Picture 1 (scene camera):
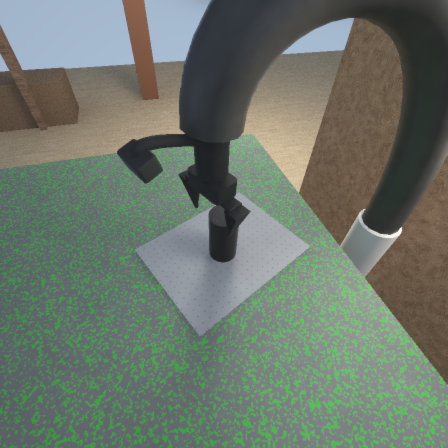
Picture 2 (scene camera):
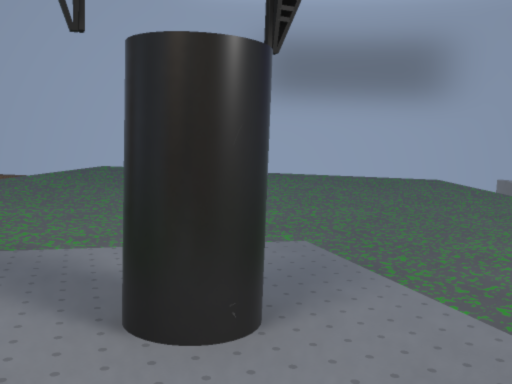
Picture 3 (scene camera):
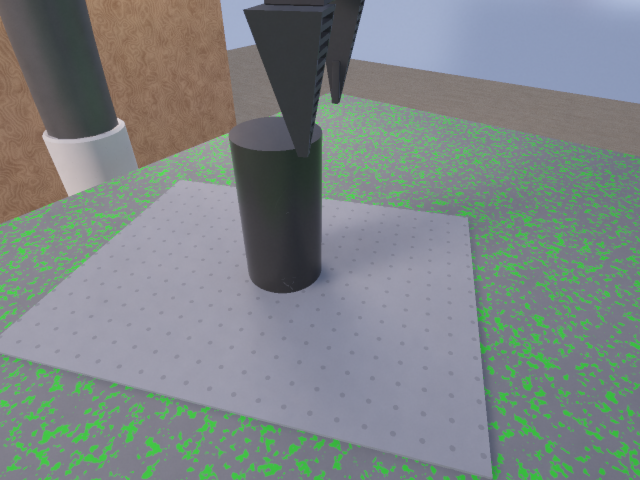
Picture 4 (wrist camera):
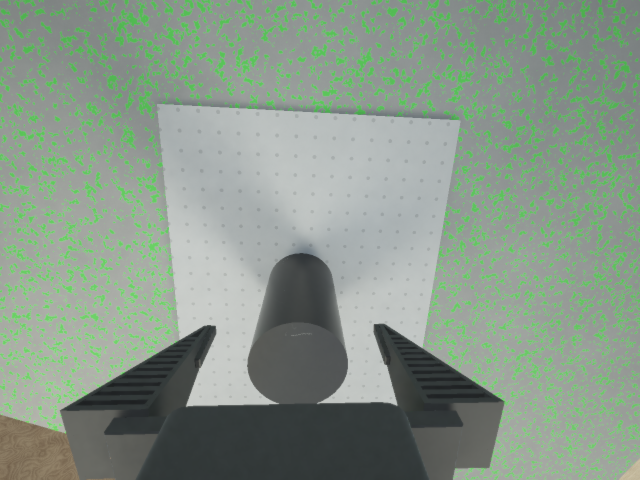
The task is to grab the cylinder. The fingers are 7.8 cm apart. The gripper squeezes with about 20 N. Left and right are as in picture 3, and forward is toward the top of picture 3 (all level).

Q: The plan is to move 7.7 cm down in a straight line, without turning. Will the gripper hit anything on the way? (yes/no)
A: yes
